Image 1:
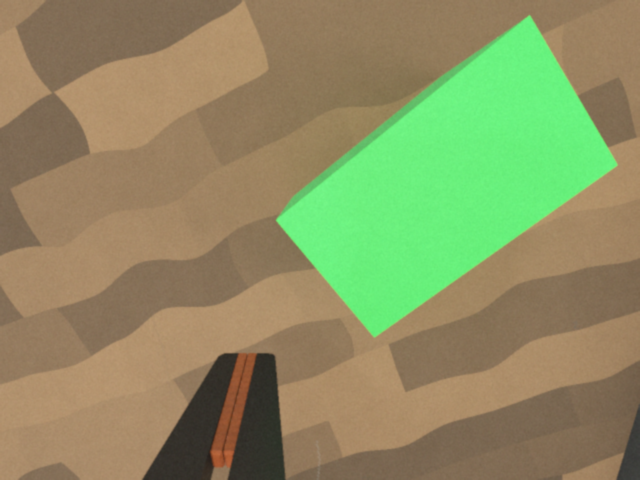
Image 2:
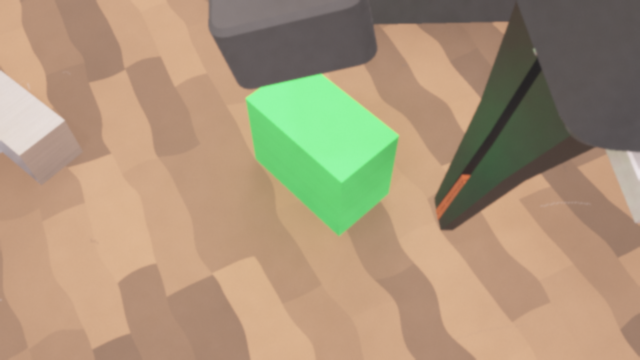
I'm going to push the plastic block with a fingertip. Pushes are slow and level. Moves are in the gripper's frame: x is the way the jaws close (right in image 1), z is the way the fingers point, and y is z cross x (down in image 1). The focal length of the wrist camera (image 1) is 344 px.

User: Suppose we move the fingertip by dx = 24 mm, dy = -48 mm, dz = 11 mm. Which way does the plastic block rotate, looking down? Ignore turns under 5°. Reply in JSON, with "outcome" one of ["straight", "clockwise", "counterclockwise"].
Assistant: {"outcome": "clockwise"}
